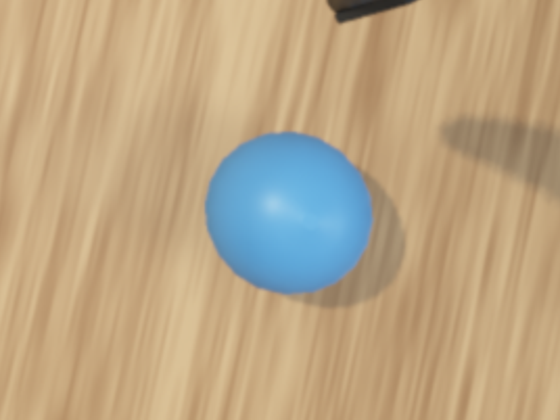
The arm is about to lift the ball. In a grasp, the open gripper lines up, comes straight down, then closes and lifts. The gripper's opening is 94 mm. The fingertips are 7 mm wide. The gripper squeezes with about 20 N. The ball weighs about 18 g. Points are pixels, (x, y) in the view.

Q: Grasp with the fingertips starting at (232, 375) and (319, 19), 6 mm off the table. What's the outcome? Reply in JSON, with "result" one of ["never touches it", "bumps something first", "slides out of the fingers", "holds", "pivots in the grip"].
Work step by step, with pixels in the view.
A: Way in: clear.
The fingers overlap it by 33 mm from their tips.
Width at the pads: 38 mm
Once gripped, the pads press on it head-on.
Weight: about 18 g
Center of mass: (286, 211), 0 mm horizontally from the middle of where it's gripped
The pads can hold that.
Answer: {"result": "holds"}
